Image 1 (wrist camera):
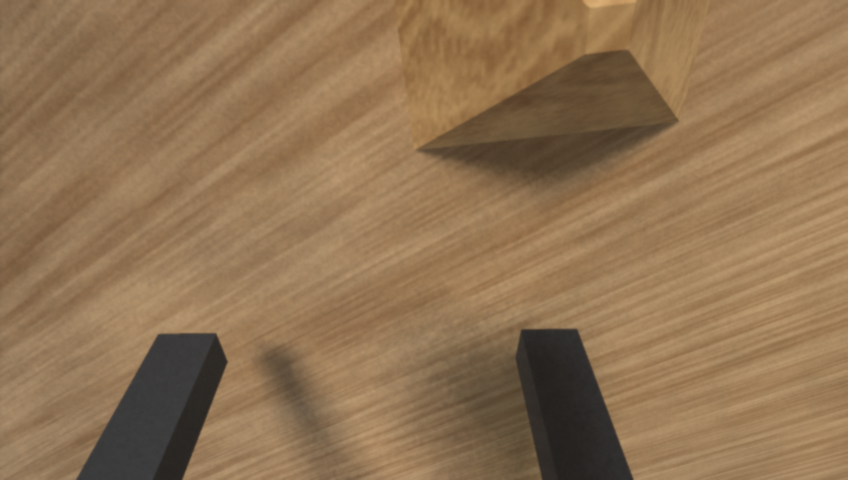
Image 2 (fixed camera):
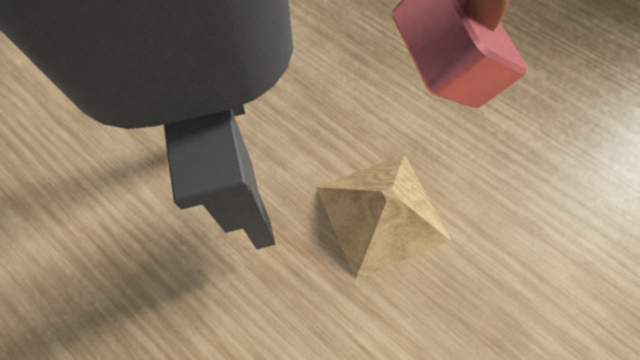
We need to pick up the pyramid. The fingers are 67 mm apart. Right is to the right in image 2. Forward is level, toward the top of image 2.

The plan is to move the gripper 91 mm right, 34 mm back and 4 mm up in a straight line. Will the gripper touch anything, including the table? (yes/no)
no
